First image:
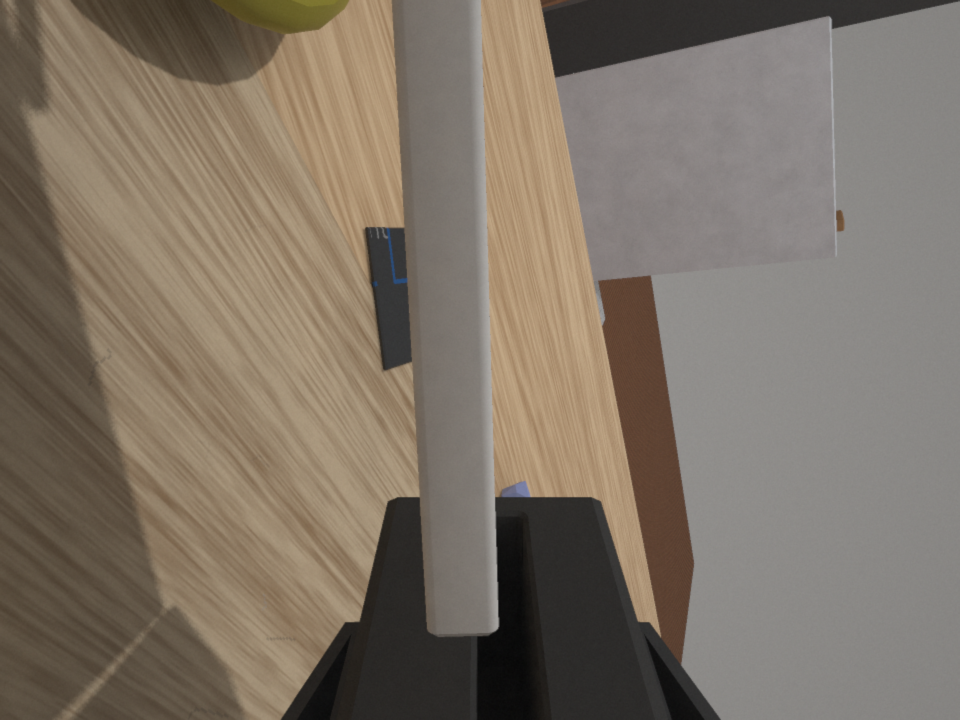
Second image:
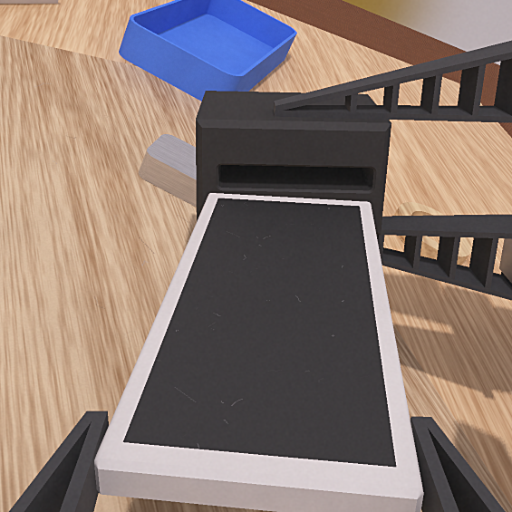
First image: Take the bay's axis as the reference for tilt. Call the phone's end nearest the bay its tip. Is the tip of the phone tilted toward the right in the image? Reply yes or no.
yes
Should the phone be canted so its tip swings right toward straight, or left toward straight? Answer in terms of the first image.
Left
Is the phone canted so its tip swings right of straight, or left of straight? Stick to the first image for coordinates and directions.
Right
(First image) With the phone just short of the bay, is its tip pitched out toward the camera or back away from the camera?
Out toward the camera
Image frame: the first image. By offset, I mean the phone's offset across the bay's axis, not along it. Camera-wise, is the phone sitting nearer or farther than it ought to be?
farther
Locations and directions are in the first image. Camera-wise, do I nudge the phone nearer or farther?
nearer
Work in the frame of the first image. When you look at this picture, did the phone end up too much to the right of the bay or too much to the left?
left
